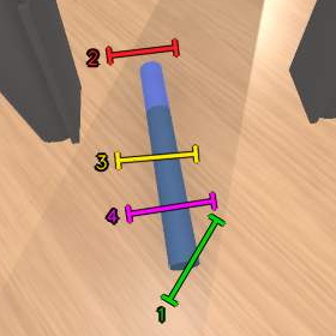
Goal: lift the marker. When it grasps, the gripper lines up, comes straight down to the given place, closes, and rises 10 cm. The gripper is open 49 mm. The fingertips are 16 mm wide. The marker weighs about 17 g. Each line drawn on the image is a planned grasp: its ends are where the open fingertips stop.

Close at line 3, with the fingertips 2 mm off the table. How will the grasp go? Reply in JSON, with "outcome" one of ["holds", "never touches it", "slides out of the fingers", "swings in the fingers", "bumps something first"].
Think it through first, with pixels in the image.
Open fingertips: [118, 160] and [195, 153]
Way in: clear.
The fingers overlap it by 14 mm from their tips.
Width at the pads: 15 mm
Once gripped, the pads press on it head-on.
Weight: about 17 g
Center of mass: [164, 150], 1 mm horizontally from the middle of where it's gripped
The pads can hold that.
Answer: {"outcome": "holds"}
